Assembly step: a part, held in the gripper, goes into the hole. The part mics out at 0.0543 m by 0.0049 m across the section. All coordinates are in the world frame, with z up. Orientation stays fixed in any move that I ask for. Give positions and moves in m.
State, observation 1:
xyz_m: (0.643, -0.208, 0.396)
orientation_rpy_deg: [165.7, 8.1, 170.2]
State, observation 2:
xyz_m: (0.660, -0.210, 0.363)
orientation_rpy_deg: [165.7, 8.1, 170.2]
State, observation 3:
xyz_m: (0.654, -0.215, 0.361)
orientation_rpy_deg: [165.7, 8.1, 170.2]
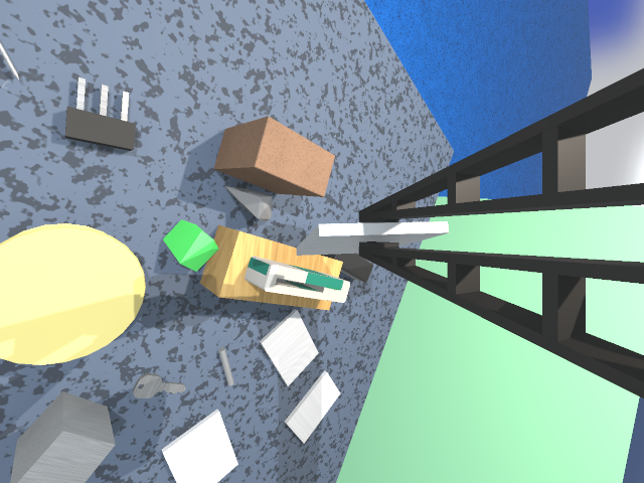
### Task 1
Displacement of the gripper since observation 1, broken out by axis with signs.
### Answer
(0.011, -0.007, -0.035)

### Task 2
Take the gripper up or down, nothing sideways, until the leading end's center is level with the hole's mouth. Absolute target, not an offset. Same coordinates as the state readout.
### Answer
(0.654, -0.215, 0.306)

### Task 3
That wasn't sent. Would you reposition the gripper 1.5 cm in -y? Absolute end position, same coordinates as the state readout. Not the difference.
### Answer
(0.654, -0.230, 0.361)
